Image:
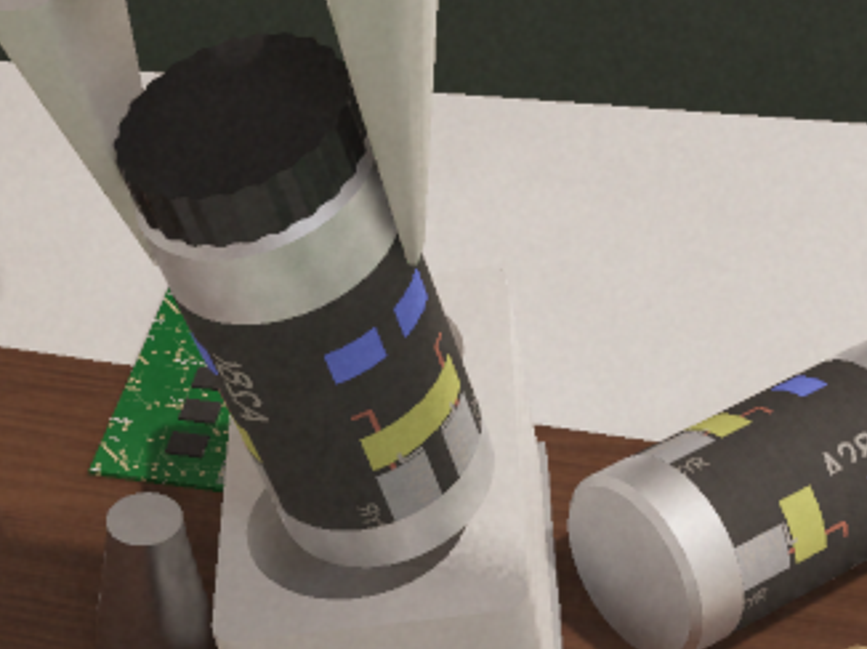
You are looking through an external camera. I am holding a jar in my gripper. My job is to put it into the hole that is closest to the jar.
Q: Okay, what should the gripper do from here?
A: Tilt the jar's tail end 7 degrees to the right and 5 degrees further from the camera, pivoting on its leading end. Move the jar 8.3 mm to the left and 2.0 mm nearer to the camera. Then push it straight in.
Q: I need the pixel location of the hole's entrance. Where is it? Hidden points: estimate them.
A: (357, 516)
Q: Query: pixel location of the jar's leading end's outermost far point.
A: (369, 414)
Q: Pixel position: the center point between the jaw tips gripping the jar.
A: (288, 257)
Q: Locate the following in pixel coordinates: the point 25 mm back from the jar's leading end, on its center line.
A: (356, 408)
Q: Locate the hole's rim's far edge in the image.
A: (340, 444)
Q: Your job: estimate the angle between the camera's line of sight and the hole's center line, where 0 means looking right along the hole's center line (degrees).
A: 47
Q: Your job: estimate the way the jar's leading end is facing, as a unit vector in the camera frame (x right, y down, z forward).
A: [0.32, 0.67, 0.67]
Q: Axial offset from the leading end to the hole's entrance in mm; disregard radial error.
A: 5.3 mm
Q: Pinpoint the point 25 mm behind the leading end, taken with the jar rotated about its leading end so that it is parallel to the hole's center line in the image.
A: (368, 398)
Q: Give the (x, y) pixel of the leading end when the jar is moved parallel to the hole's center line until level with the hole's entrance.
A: (392, 501)
